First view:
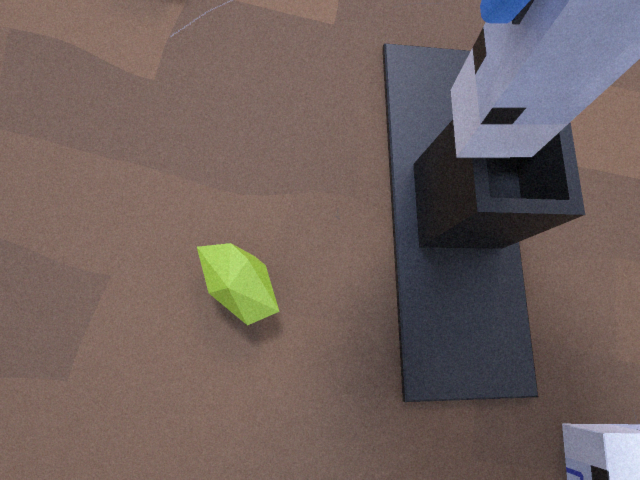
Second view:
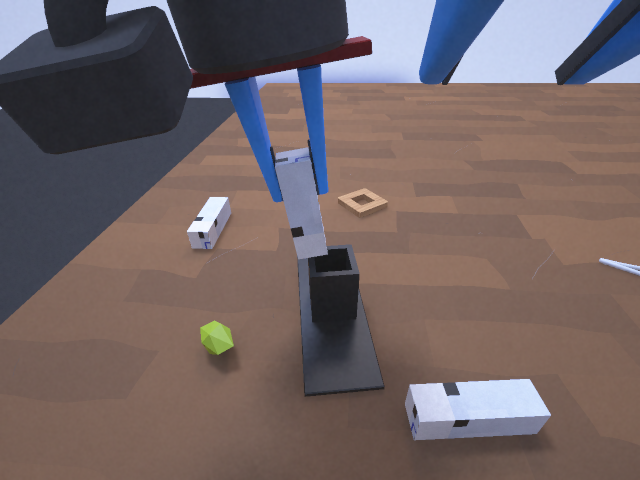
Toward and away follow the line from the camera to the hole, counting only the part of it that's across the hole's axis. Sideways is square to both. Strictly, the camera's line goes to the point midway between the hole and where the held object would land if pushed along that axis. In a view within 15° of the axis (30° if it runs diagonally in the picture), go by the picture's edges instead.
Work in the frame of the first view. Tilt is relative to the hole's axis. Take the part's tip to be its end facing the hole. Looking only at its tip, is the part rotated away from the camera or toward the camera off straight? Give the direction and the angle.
Away from the camera, 6°
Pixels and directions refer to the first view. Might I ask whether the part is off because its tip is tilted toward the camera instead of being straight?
No
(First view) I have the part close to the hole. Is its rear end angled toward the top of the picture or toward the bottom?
Top
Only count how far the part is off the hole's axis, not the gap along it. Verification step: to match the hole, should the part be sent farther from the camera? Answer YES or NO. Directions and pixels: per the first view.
YES
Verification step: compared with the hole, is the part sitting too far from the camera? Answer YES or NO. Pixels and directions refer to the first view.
NO
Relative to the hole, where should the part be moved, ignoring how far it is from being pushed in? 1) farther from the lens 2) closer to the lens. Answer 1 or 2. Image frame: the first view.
1
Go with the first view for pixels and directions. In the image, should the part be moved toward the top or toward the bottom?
Bottom
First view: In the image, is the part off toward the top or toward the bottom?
Top
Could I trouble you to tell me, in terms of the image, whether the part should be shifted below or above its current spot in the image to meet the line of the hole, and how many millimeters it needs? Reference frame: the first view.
Below, 13.2 mm
